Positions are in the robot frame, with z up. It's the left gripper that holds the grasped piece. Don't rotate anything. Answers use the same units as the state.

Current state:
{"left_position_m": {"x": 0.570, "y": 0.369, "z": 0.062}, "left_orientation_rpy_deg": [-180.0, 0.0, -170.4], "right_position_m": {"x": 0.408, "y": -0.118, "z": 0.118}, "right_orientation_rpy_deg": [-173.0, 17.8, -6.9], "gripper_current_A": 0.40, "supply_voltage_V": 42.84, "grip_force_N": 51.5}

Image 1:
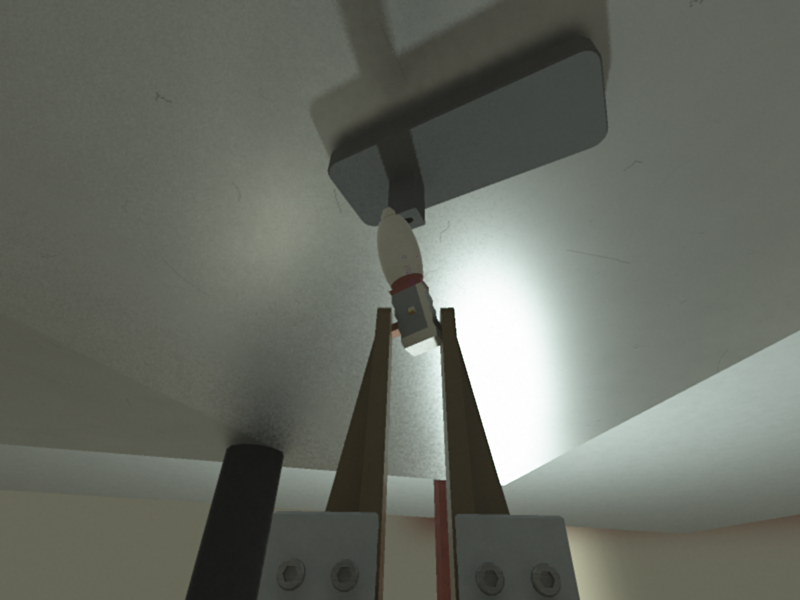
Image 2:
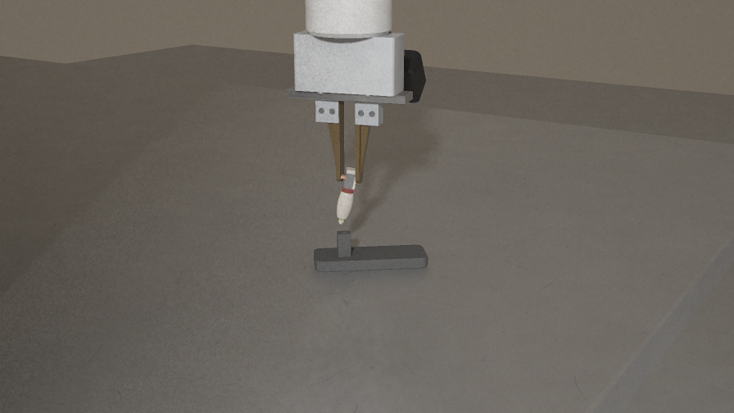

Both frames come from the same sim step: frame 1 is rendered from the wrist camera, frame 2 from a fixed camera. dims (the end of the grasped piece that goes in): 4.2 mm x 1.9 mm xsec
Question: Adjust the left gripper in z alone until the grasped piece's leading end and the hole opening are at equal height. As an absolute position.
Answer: {"x": 0.570, "y": 0.369, "z": 0.058}
